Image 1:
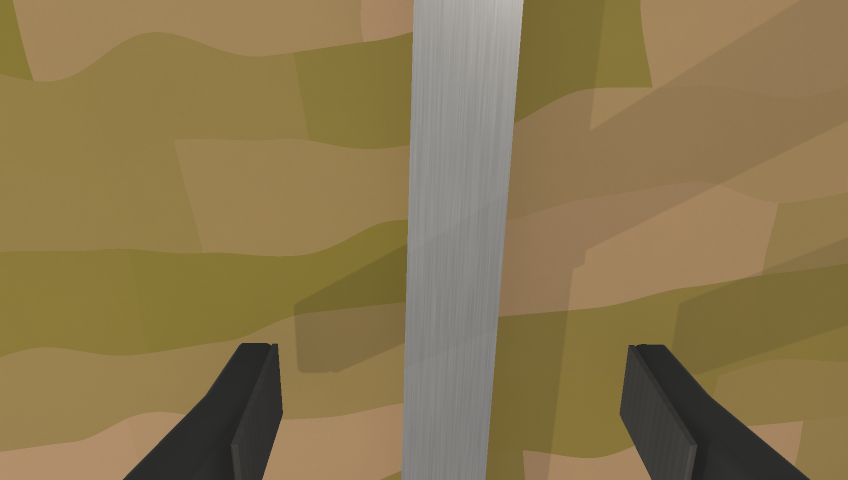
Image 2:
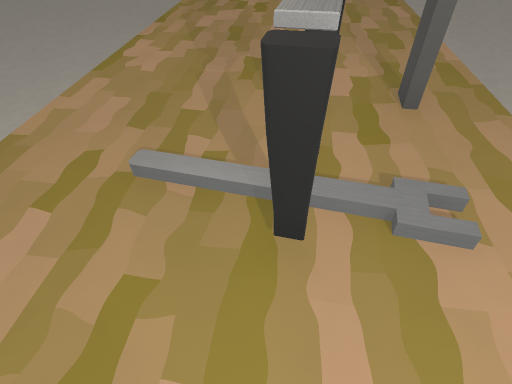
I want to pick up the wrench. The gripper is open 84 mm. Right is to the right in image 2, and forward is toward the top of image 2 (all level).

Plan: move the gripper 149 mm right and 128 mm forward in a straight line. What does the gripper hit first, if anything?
The wrench
